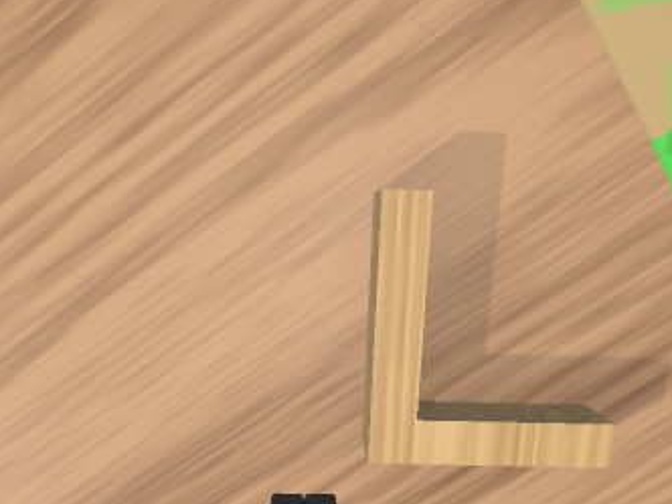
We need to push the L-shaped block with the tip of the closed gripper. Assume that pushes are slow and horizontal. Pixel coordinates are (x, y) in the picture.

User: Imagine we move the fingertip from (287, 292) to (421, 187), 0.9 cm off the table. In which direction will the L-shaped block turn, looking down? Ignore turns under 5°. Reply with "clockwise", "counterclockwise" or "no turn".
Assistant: clockwise
